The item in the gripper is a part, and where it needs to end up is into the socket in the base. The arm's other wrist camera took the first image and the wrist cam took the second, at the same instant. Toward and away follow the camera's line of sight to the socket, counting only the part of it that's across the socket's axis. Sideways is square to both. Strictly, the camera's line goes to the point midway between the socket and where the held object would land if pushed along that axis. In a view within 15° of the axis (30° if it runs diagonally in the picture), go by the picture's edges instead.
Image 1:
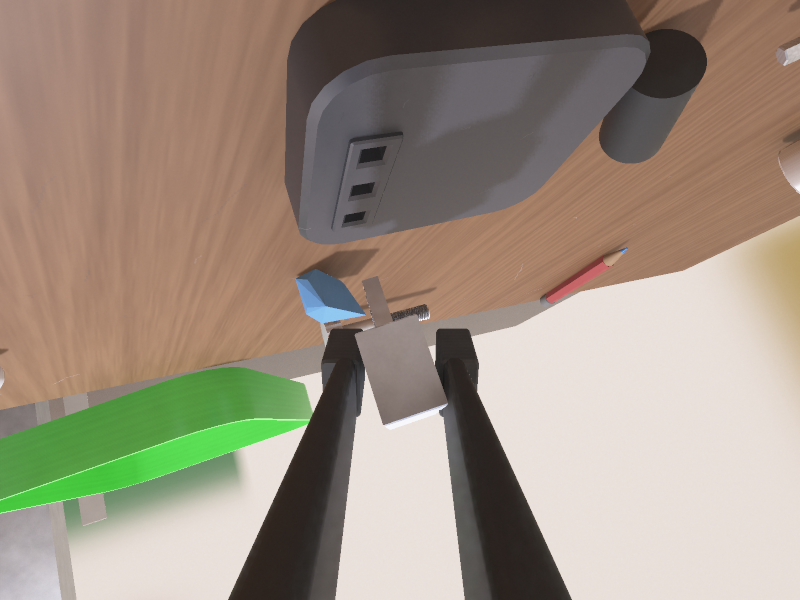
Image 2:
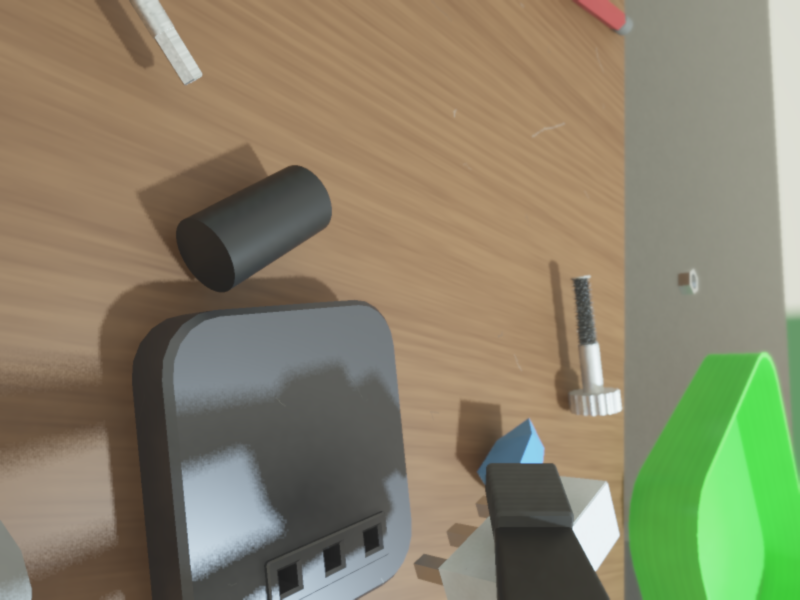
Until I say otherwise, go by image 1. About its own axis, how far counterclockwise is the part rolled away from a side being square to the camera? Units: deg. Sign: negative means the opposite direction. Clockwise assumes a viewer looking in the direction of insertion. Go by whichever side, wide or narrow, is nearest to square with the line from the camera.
-2
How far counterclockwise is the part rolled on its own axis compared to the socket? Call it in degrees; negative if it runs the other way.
14
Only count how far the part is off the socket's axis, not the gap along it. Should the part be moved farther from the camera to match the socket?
No
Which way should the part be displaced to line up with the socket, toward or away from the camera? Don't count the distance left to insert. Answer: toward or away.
toward
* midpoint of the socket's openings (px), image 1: [363, 191]
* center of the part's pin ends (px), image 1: [373, 296]
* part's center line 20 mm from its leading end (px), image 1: [399, 375]
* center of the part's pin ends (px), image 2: [452, 534]
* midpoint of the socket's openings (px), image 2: [334, 558]
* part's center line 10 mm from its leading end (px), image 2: [489, 541]
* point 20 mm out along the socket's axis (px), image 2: [402, 577]
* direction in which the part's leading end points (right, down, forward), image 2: [-0.74, 0.09, 0.67]
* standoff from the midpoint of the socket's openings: 16.1 mm
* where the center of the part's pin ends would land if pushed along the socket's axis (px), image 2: [400, 523]
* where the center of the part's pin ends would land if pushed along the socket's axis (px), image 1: [353, 236]
